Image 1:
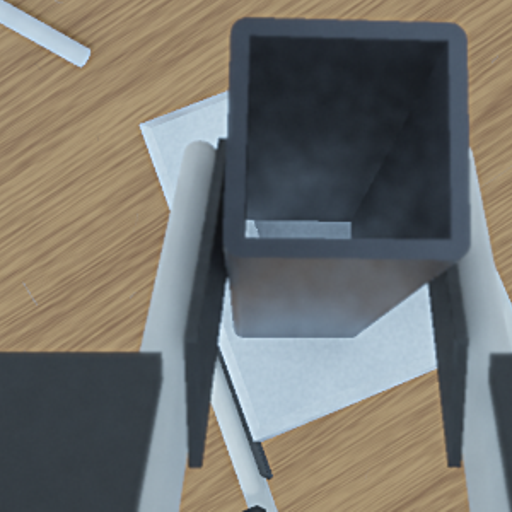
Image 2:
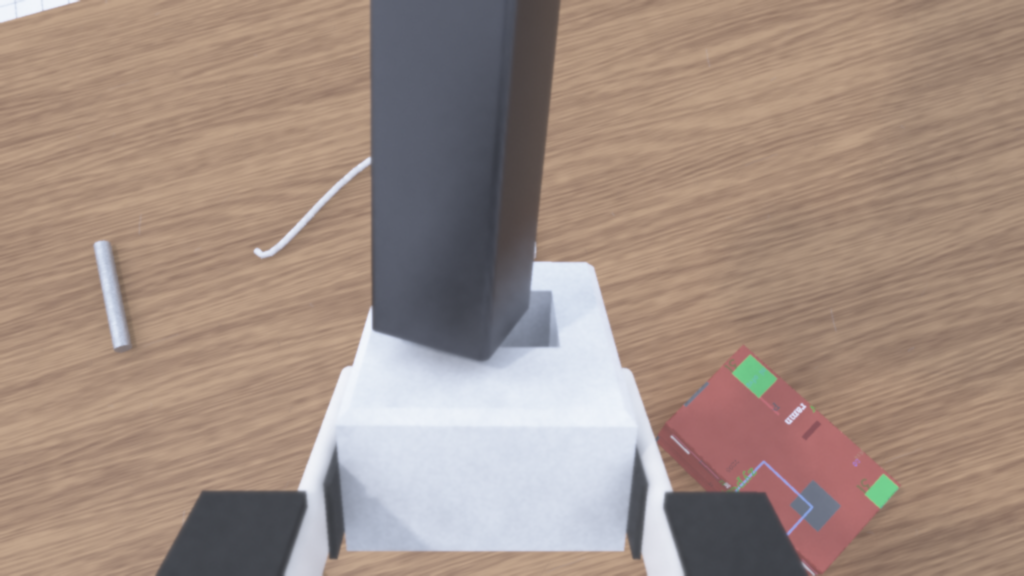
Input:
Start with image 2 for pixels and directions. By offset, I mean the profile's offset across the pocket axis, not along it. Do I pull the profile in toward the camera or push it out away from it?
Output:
Push it out away from the camera, 8.6 mm.
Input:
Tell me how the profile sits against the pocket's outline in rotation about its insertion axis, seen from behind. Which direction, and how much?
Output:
Clockwise, 22 degrees
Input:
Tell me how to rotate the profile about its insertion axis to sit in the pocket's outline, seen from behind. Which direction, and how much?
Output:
Counterclockwise, 22 degrees
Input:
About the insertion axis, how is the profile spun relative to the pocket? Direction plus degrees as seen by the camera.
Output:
CW 22°
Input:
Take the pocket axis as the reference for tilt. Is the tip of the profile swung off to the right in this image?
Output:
No.
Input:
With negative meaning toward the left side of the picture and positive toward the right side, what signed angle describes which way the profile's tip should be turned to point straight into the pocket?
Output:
+3°
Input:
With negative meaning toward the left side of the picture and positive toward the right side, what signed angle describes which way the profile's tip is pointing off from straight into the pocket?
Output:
-3°
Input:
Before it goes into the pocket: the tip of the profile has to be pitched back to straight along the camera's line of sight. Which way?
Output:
Toward the lens
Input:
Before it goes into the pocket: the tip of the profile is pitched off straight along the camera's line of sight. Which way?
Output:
Away from the lens
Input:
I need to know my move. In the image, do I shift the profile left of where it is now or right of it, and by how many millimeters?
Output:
Right of it, 7.1 mm
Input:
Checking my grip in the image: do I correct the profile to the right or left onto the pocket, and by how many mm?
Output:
Right, 7.1 mm
